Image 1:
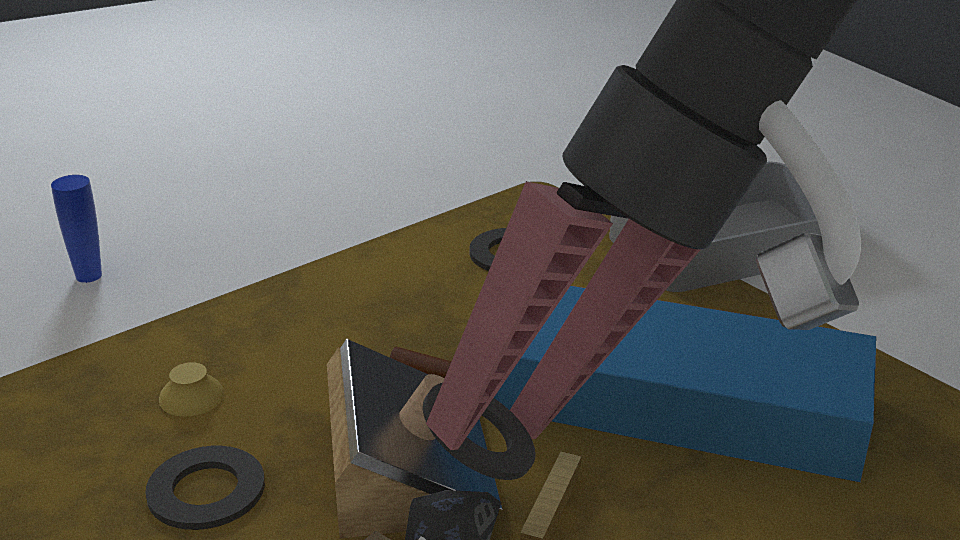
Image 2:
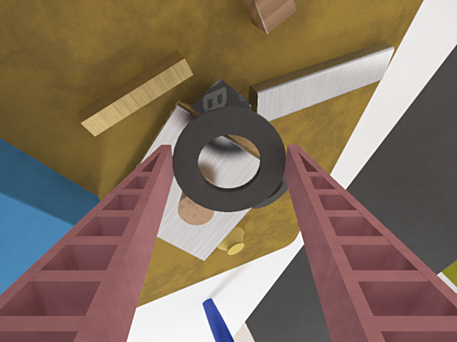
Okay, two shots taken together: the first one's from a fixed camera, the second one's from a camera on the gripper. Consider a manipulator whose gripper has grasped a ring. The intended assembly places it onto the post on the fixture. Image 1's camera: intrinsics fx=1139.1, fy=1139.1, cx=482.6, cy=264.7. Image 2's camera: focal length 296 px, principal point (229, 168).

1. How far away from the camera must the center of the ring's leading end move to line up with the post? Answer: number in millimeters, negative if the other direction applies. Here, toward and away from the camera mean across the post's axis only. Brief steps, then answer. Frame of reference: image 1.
Image 1: leading end at (476, 433), post at (443, 389)
Image 2: leading end at (229, 161), post at (196, 210)
Let g be the gap along the axis, d the offset away from image 1's camera, and s the offset to the right in image 1
s ≈ 25.1 mm
In image 1 it looks -7.0 mm out along the axis: 0.9 g + 0.45 d - 0.01 s = -7.0
In image 2 it looks 12.9 mm across the axis (right is positive): -0.8 d - 0.6 s = 12.9
Solving: g = 10.0 mm, d = -34.9 mm
Answer: +34.9

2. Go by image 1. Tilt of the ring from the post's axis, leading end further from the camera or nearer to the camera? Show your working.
If it were straight, the ring would be seen about 63° from end-on
It's seen about 60° from end-on
Its back end leans 63 - 60 = 3° nearer to the camera, so its leading end points further from the camera
Answer: further

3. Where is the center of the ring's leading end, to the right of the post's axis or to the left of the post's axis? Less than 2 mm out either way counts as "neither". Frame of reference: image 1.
right
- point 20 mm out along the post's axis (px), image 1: (465, 359)
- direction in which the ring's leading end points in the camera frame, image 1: [-0.52, 0.76, 0.39]
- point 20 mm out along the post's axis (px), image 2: (192, 231)
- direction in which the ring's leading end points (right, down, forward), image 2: [-0.06, -0.44, 0.90]
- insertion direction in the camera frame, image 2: [-0.01, -0.45, 0.89]
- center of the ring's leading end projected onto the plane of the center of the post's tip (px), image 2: (229, 153)
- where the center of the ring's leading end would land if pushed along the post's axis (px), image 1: (465, 448)

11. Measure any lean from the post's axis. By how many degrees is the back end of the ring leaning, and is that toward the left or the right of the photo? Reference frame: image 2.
3°, toward the right.

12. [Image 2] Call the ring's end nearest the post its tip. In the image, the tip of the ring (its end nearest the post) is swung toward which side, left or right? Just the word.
left

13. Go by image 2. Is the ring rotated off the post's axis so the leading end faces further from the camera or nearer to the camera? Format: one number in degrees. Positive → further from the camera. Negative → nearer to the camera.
+1
